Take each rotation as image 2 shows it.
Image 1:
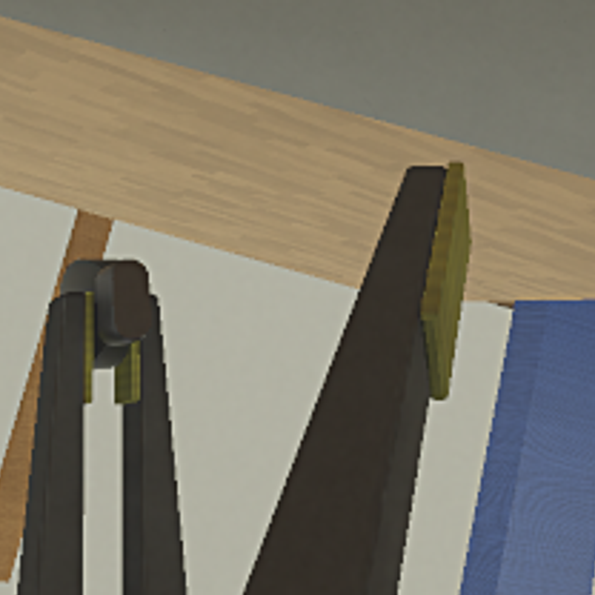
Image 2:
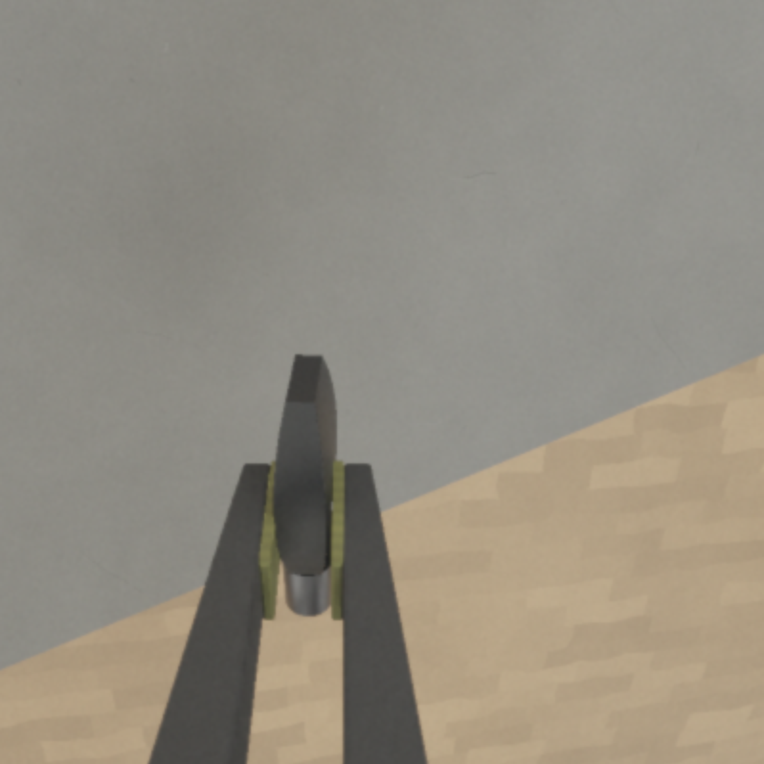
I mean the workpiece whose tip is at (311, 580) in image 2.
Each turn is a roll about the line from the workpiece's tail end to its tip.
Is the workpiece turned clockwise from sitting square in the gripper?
yes
